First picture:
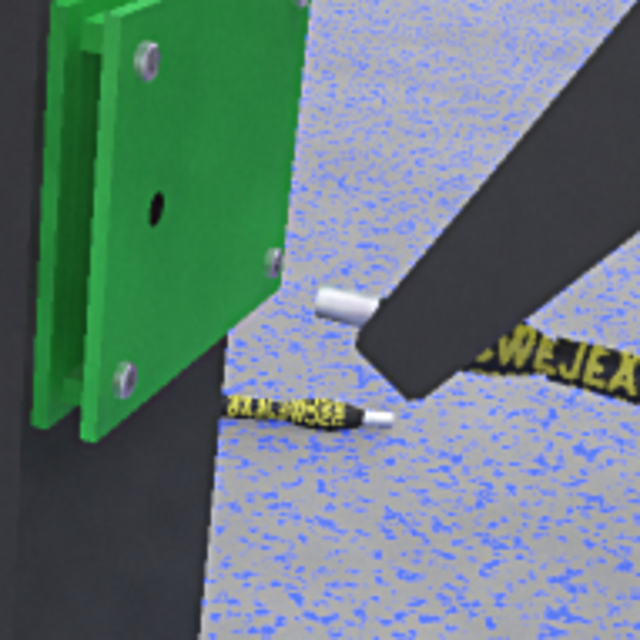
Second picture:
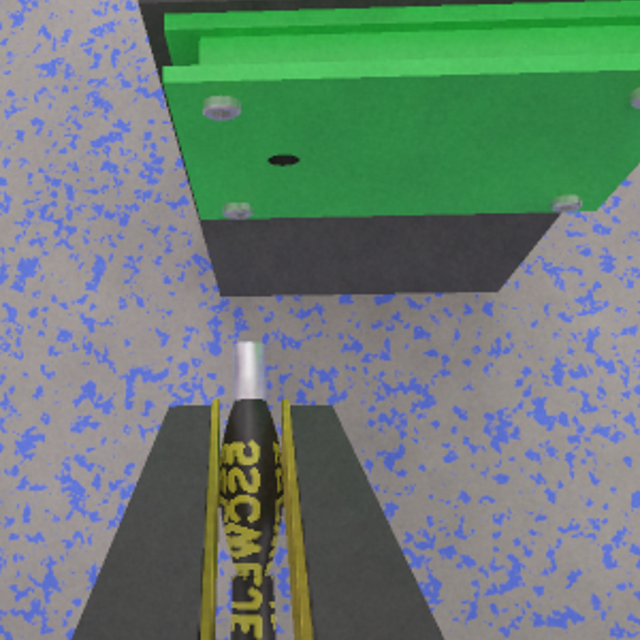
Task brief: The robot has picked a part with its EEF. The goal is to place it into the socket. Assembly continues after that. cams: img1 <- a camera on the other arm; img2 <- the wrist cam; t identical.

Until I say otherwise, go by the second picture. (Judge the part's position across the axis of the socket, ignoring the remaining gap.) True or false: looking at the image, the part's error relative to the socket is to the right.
False

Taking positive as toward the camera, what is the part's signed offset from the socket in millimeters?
-4.2 mm

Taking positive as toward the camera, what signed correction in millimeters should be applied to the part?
+4.2 mm

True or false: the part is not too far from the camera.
False
